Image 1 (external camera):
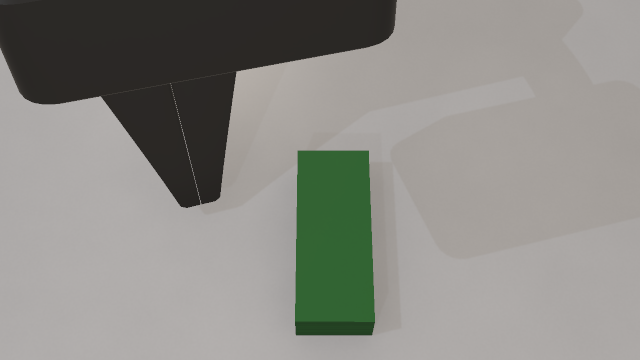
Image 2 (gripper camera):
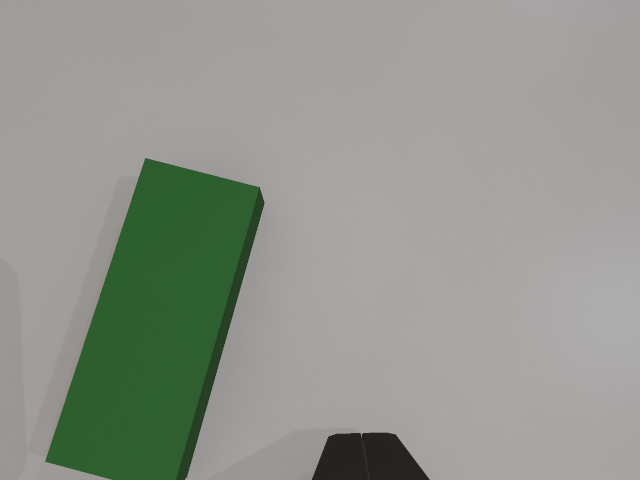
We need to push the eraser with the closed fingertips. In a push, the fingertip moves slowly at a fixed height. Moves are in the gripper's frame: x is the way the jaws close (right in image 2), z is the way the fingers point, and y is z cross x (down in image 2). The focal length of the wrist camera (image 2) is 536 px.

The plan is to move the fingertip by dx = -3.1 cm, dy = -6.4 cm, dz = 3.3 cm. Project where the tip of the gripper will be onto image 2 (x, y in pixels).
(201, 80)

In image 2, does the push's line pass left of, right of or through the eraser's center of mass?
Right of it

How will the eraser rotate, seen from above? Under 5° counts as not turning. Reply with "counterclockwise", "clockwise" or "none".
counterclockwise
